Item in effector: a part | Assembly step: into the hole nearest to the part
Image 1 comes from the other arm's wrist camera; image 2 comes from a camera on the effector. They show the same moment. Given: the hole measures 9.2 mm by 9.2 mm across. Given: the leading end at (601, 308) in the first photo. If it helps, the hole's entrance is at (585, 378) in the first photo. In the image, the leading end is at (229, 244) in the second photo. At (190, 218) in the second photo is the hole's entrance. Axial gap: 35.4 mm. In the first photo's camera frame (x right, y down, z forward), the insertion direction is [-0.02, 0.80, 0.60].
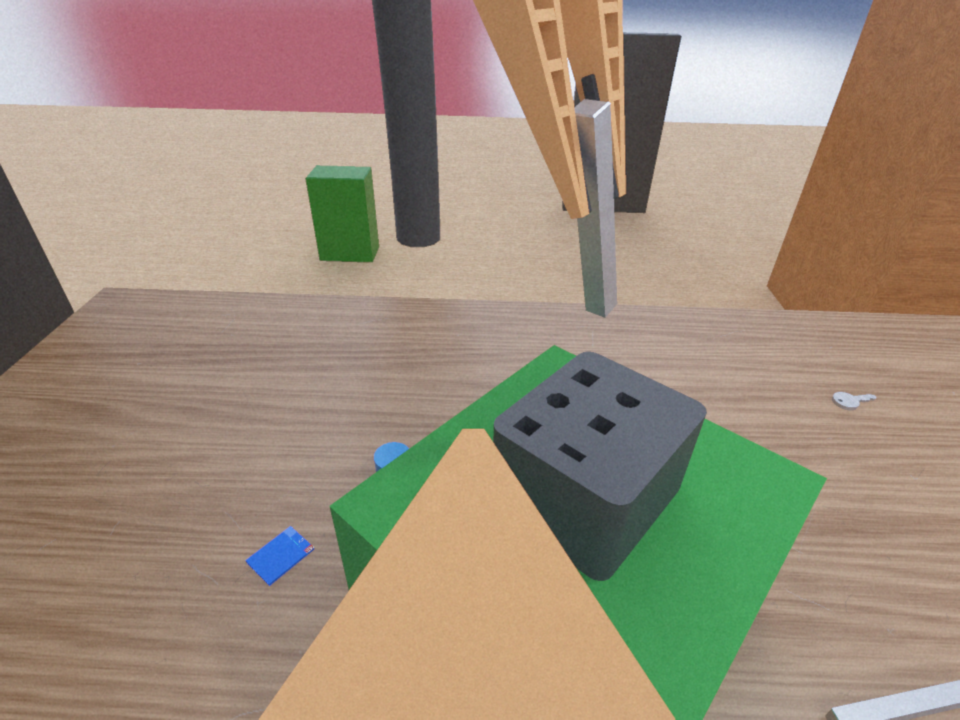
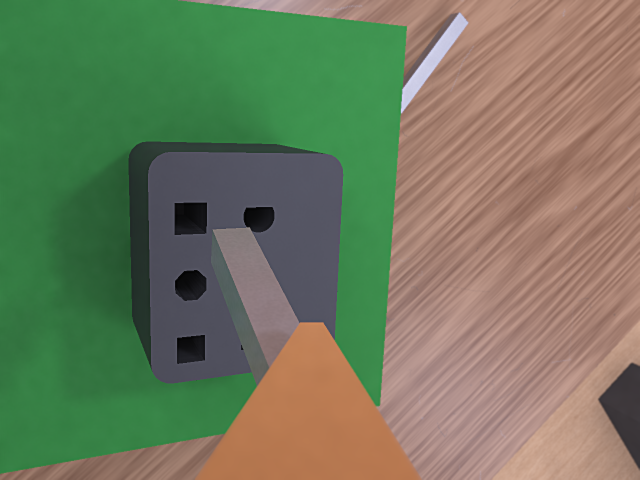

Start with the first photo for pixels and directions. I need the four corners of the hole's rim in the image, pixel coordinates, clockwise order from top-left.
(570, 378), (582, 368), (600, 377), (588, 387)
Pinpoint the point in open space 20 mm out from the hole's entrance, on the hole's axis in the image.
(591, 339)
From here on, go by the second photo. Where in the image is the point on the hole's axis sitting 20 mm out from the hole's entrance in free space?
(207, 232)
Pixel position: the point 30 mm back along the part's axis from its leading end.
(263, 319)
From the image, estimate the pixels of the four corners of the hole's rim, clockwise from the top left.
(174, 202), (206, 202), (206, 233), (174, 235)
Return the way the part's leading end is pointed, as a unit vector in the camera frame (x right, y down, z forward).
[-0.34, -0.48, 0.81]
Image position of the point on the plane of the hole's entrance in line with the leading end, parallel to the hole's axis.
(196, 217)
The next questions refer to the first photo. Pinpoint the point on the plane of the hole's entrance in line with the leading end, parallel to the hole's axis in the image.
(589, 379)
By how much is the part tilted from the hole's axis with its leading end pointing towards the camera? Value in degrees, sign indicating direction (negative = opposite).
-14
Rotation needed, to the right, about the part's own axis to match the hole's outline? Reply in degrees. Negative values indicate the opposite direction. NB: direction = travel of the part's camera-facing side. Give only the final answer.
-2
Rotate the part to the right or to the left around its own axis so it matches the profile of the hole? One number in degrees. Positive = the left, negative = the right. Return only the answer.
2
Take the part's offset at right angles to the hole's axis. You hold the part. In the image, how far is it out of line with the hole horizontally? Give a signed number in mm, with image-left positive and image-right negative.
-1.6 mm
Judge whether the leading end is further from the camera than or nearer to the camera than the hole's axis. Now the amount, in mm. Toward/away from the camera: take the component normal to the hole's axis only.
nearer, 0.6 mm
